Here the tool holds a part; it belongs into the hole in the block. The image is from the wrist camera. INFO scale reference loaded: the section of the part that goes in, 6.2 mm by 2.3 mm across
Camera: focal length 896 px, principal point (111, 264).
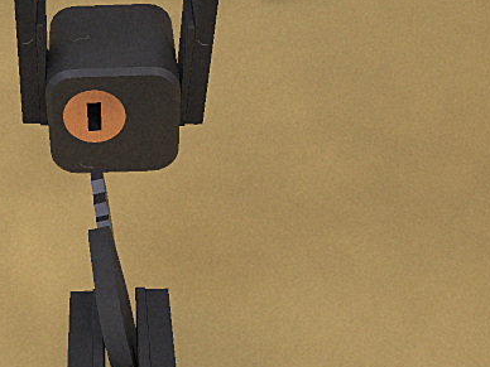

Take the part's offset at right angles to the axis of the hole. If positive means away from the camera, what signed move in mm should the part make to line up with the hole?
-4.6 mm
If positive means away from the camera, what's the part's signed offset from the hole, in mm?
+4.6 mm
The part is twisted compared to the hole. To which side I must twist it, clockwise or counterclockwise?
Clockwise
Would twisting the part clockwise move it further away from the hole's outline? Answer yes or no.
No
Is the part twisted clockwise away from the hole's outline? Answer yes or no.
No
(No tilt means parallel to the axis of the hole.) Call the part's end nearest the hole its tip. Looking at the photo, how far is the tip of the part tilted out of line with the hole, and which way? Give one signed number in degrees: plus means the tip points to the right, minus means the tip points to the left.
-5°
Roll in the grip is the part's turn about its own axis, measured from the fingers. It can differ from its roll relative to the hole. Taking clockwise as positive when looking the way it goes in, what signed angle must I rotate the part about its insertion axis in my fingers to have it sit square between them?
9°
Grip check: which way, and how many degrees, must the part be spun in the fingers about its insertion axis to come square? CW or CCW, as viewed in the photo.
CW 9°
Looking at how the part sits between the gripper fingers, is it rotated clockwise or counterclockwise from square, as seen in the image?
Counterclockwise
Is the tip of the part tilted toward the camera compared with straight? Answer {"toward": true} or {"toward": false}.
{"toward": true}
